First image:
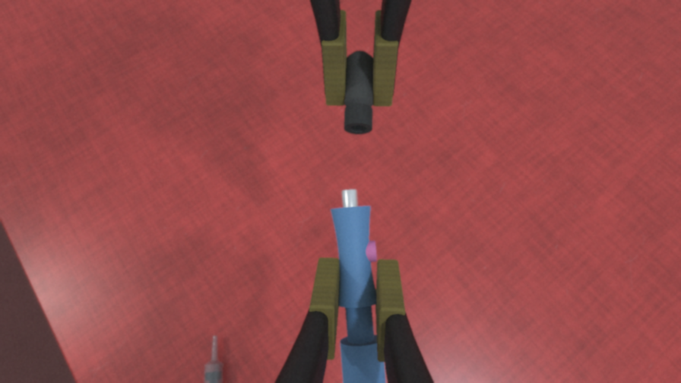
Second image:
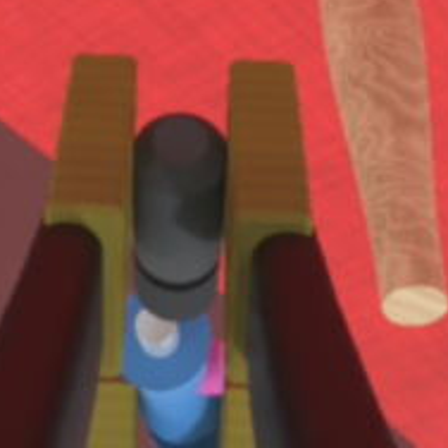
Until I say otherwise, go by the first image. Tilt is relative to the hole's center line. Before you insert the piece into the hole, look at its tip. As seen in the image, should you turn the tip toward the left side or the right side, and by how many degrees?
The right side, 6 degrees
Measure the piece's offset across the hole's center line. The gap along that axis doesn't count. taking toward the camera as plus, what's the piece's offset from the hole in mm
-4.0 mm
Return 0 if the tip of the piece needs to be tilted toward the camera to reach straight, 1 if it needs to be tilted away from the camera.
1
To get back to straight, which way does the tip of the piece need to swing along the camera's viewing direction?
Away from the camera
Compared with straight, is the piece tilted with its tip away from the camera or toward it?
It's tilted with its tip toward the camera.
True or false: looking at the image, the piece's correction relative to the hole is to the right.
True
